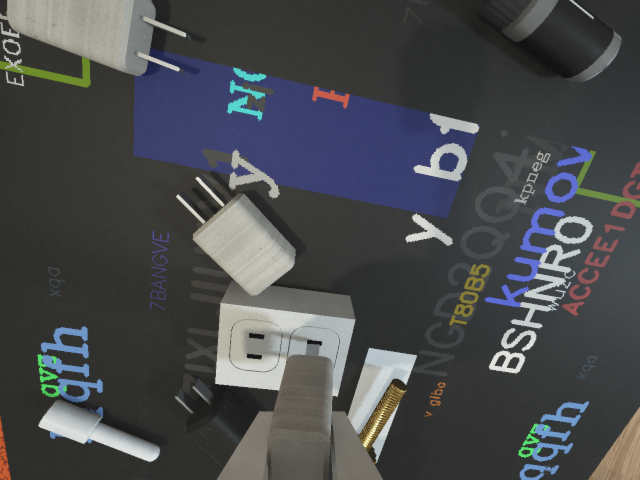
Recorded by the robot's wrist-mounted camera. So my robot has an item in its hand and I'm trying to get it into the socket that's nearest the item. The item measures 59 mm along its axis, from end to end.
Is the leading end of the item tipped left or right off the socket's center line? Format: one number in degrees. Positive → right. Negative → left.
+6
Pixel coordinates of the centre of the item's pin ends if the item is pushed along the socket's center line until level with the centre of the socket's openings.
[312, 352]
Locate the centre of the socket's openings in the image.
[312, 353]
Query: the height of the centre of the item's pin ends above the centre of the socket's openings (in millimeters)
3
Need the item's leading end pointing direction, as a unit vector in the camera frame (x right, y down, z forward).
[0.07, -0.29, 0.95]
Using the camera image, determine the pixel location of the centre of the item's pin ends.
[313, 355]
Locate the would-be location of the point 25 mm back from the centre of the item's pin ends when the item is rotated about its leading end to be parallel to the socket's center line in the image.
[313, 395]
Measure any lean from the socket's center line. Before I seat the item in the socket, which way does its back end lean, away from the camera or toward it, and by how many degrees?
Toward the camera, by 3 degrees.
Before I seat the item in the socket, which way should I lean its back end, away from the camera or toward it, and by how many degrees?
Away from the camera, by 3 degrees.
